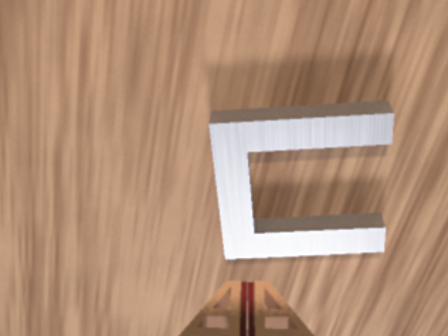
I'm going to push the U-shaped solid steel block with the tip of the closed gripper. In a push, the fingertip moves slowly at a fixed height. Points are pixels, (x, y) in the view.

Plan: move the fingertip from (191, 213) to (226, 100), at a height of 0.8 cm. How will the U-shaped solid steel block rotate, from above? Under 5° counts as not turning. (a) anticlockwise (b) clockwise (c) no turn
b
